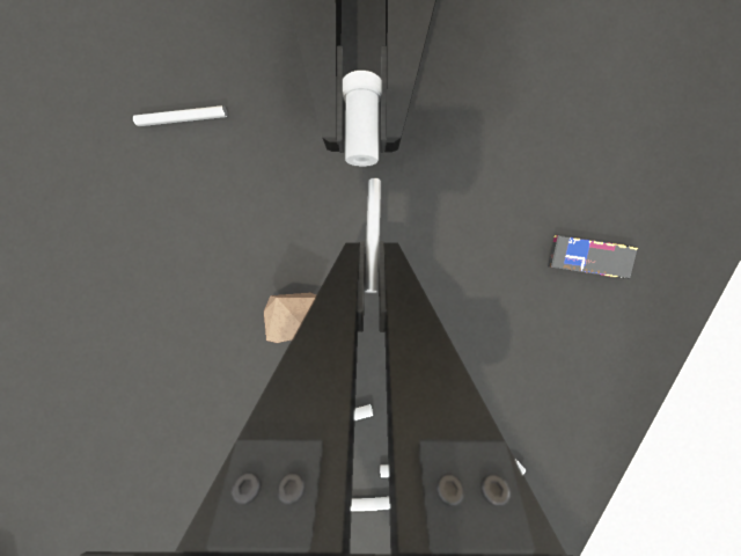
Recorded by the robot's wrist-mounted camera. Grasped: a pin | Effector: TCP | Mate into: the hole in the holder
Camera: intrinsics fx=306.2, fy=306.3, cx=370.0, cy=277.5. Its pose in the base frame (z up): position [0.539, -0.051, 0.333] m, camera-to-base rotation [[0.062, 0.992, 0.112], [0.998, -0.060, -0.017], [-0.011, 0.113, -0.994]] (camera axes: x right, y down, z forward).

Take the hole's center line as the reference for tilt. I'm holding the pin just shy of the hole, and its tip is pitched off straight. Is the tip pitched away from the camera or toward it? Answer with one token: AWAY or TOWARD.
AWAY

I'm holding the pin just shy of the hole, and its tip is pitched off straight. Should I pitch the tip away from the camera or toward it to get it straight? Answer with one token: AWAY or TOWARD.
TOWARD

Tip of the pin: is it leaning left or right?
Right.

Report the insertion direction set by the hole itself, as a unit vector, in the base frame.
[-0.99, 0.07, -0.08]

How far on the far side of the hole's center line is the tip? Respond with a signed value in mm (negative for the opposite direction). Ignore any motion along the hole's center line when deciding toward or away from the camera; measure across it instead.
9.1

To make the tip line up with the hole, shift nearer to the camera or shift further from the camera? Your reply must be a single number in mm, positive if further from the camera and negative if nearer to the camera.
-9.1

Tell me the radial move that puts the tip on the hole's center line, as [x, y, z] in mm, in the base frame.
[-1.1, -4.9, 9.2]

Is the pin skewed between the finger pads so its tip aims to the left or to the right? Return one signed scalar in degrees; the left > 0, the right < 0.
-2
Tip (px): (374, 181)
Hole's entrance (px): (361, 160)
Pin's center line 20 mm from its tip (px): (373, 227)
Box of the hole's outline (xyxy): [354, 158, 368, 163]
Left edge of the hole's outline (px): (354, 160)
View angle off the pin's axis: 61°
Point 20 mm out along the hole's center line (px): (361, 213)
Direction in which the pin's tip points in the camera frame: [0.04, -0.98, 0.19]
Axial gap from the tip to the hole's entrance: 5.0 mm
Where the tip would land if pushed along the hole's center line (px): (374, 168)
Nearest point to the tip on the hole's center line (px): (361, 174)
